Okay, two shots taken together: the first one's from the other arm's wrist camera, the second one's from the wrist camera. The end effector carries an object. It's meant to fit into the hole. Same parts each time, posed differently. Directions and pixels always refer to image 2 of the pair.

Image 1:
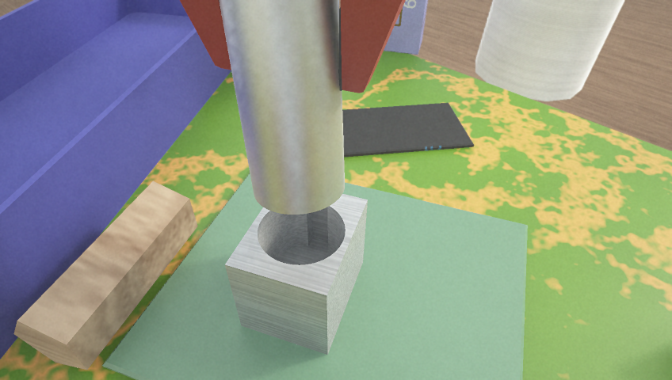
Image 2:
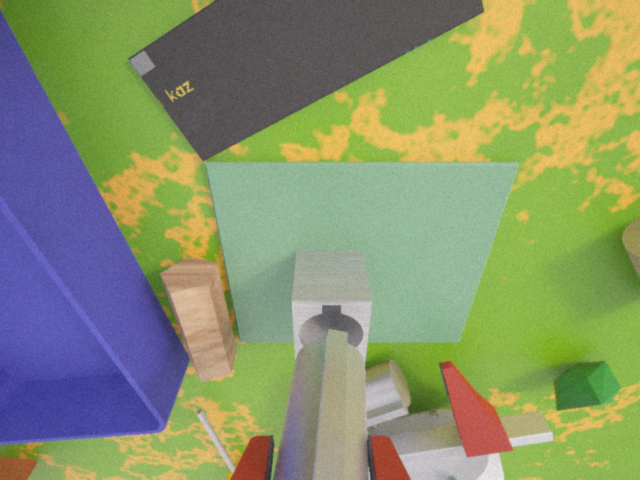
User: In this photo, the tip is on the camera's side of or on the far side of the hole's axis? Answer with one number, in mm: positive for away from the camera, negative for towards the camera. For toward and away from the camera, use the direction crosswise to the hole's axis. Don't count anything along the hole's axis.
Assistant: -1.9
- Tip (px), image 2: (330, 364)
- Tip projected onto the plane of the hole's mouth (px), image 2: (329, 331)
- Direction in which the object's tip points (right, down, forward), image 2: [0.09, -0.47, 0.88]

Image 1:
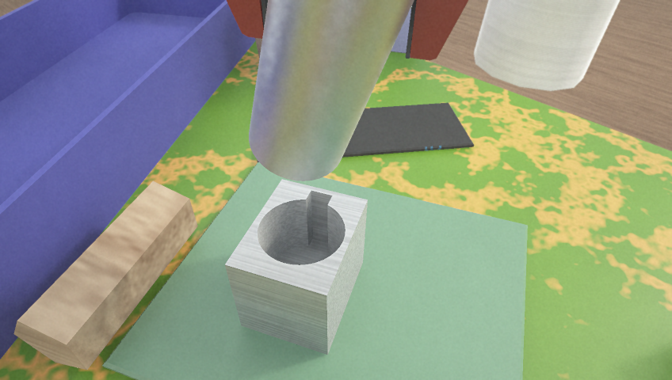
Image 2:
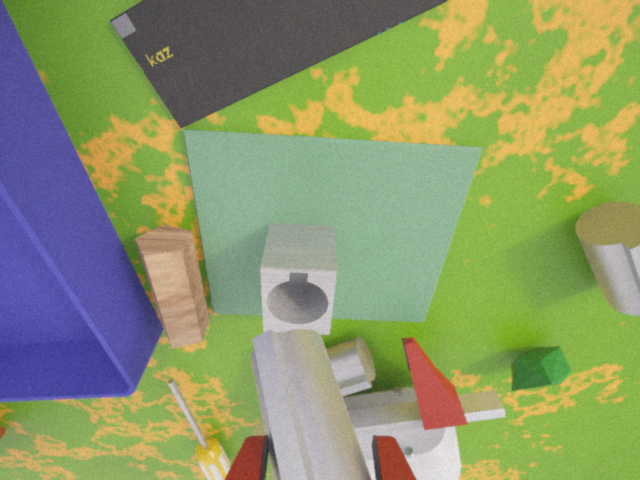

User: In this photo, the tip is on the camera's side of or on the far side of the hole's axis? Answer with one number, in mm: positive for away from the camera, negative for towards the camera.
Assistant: -5.0
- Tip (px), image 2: (287, 350)
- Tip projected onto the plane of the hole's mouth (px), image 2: (292, 293)
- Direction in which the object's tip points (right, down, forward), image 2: [-0.31, -0.68, 0.66]

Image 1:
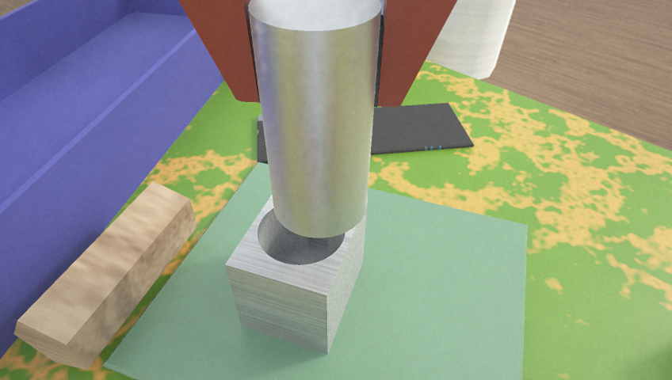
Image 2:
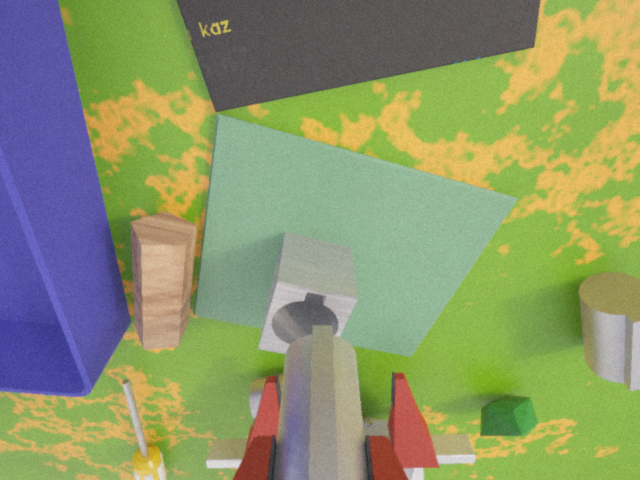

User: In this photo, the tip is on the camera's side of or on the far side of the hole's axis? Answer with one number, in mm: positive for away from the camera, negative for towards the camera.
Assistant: 1.6
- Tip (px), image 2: (320, 357)
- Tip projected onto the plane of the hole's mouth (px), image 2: (320, 328)
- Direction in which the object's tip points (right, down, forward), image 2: [0.00, -0.56, 0.83]

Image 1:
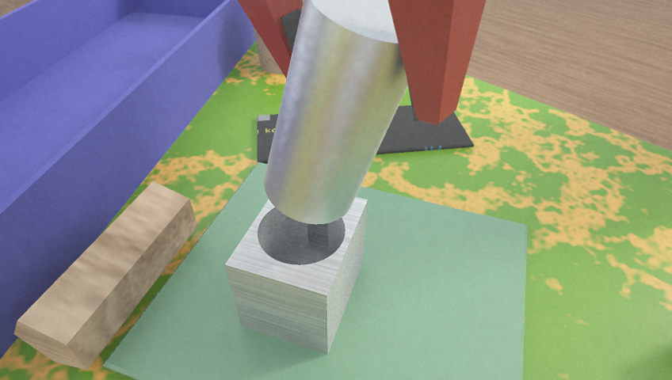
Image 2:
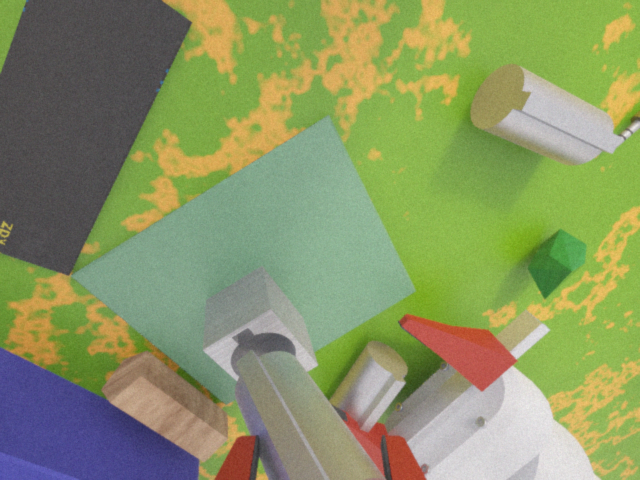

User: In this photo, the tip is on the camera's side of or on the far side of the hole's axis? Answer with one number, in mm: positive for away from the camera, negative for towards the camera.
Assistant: -2.9
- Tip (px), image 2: (269, 382)
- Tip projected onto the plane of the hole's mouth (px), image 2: (265, 351)
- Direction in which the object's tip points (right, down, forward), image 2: [-0.47, -0.28, 0.84]

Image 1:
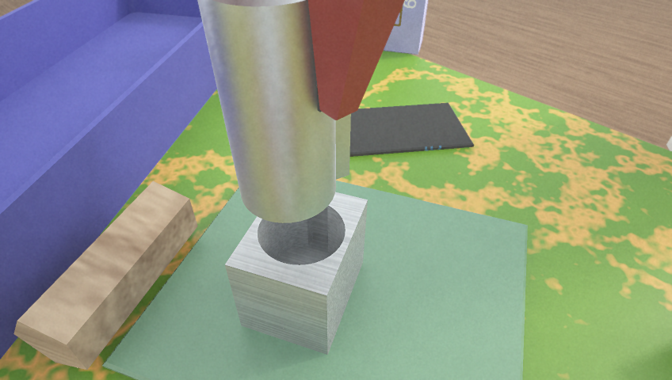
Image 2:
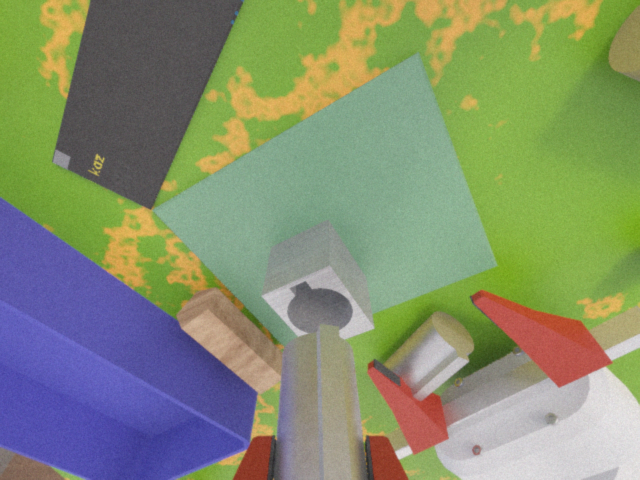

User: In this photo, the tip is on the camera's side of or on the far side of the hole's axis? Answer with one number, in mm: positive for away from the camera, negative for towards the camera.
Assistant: 2.4
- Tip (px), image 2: (317, 355)
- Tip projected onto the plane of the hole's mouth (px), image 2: (318, 317)
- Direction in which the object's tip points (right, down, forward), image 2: [-0.02, -0.59, 0.81]

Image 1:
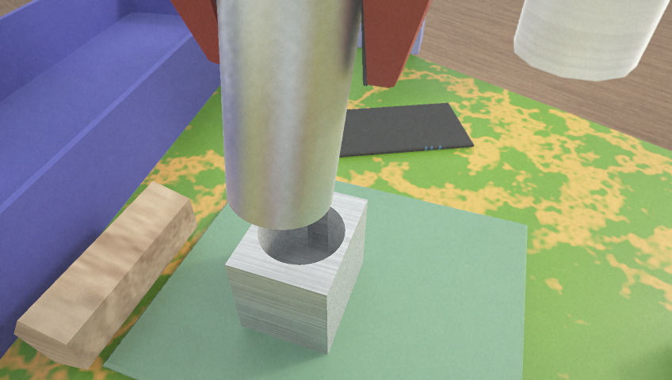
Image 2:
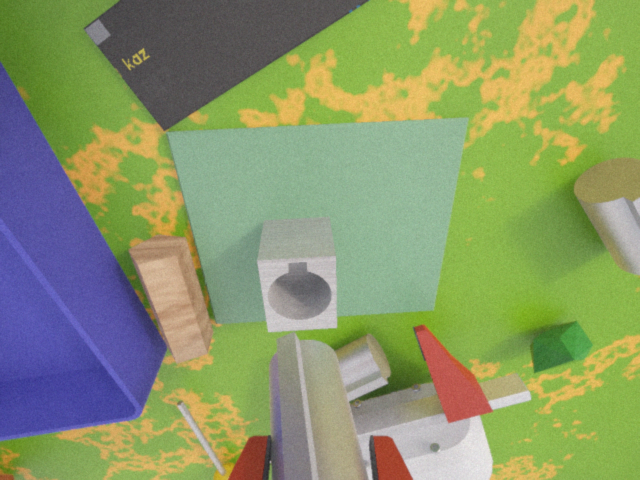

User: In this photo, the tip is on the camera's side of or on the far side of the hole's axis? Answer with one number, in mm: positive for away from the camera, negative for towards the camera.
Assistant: 10.0
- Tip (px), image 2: (303, 366)
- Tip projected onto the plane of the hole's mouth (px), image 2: (302, 316)
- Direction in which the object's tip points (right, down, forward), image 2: [-0.15, -0.45, 0.88]
